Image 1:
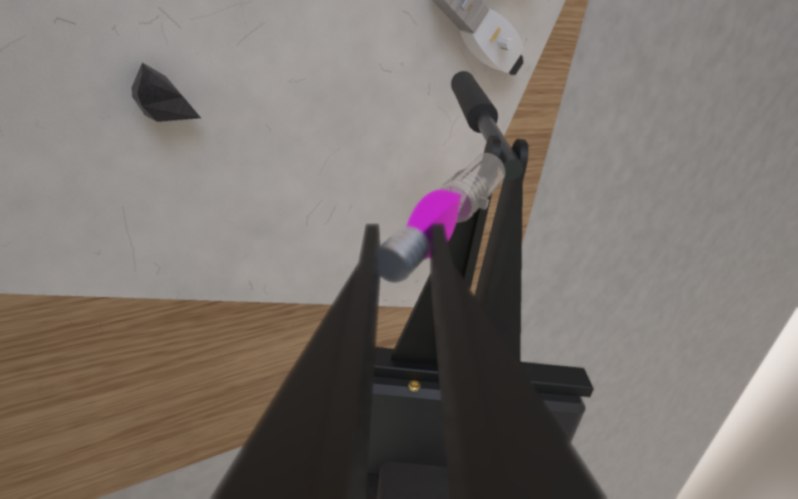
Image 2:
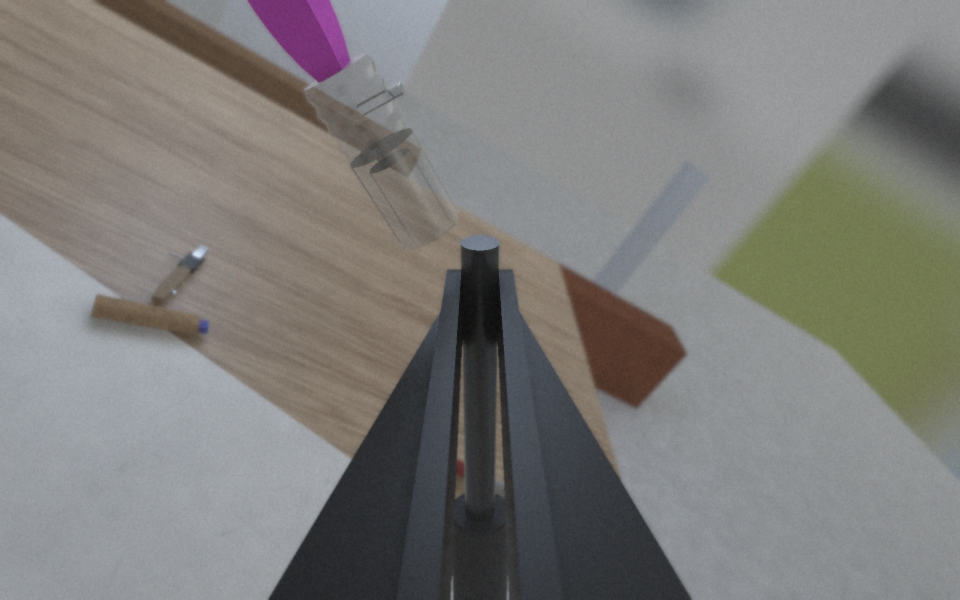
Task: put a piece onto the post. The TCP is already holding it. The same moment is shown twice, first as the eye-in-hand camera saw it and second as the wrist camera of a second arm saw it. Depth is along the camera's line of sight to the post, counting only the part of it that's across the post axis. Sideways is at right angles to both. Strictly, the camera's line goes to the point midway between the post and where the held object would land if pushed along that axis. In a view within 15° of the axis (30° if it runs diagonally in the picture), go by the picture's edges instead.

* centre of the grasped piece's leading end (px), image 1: (487, 170)
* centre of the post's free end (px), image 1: (512, 169)
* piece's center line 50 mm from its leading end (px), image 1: (415, 240)
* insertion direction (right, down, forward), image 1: [0.01, -0.48, 0.88]
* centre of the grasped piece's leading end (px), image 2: (430, 229)
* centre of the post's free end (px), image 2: (480, 242)
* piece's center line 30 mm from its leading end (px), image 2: (326, 57)
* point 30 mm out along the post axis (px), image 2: (480, 50)
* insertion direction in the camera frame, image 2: [0.00, 0.88, 0.48]
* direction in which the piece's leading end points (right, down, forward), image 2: [0.45, 0.75, 0.48]
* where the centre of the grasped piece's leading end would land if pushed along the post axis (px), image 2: (431, 243)
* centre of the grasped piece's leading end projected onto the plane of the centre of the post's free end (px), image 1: (485, 167)

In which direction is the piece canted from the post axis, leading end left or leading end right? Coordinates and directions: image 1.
right

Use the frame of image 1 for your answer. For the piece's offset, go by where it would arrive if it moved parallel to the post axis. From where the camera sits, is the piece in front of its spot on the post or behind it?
in front

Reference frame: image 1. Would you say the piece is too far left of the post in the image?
Yes

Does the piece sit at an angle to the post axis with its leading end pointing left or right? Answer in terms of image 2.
right

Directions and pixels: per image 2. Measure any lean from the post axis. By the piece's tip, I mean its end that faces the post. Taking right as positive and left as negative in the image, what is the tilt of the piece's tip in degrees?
27°
